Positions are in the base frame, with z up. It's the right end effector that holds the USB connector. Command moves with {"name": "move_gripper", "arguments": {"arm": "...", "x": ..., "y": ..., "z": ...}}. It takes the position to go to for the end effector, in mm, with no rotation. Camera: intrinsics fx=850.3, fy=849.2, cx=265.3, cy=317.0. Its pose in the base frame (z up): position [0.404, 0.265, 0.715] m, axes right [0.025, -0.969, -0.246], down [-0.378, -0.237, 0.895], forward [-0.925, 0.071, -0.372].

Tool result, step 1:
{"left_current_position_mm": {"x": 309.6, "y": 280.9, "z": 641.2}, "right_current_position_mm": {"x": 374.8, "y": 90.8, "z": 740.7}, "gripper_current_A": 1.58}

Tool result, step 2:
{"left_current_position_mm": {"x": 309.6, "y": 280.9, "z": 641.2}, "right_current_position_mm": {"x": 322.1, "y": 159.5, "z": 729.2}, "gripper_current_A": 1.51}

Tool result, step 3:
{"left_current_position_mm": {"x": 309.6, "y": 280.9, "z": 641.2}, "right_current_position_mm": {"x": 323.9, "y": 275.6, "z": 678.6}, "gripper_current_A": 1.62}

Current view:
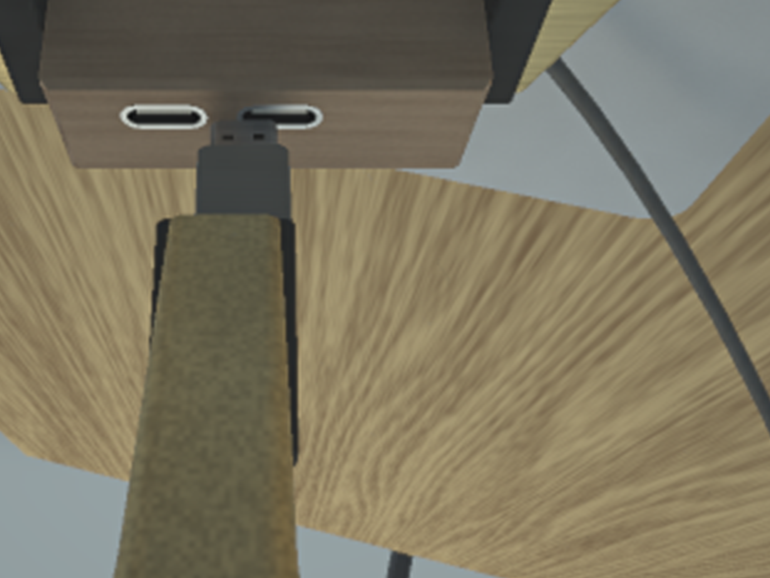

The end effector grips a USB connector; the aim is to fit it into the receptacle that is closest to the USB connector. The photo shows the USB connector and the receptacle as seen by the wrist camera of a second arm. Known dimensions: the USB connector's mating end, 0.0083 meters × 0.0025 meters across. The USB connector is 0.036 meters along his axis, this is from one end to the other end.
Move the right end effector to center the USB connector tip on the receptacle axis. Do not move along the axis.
{"name": "move_gripper", "arguments": {"arm": "right", "x": 325.5, "y": 271.4, "z": 677.5}}
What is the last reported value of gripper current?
1.62 A
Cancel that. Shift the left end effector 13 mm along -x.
{"name": "move_gripper", "arguments": {"arm": "left", "x": 296.6, "y": 280.9, "z": 641.2}}
